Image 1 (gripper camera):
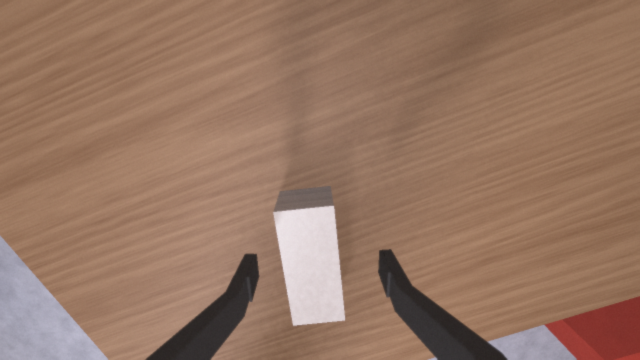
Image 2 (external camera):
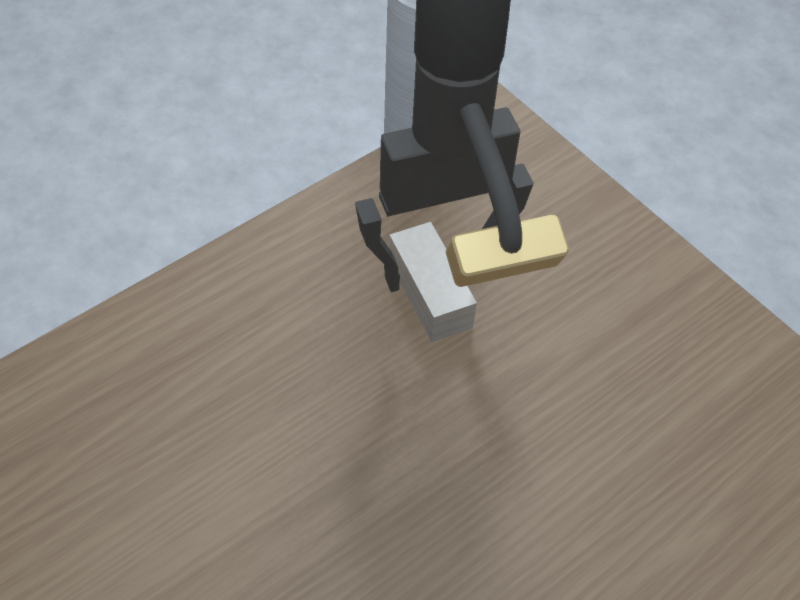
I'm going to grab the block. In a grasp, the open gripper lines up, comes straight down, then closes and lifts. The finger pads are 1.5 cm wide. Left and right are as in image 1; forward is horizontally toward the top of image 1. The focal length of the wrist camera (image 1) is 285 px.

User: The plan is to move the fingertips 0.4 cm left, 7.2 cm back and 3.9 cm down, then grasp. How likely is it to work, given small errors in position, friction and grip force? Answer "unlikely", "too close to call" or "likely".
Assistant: unlikely

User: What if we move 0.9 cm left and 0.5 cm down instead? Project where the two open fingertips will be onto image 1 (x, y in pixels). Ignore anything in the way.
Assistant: (243, 259) and (360, 255)

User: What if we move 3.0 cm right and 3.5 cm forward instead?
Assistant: (311, 205) and (440, 202)

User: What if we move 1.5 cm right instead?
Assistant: (285, 264) and (405, 260)

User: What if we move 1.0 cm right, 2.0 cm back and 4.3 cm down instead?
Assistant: (285, 251) and (377, 249)
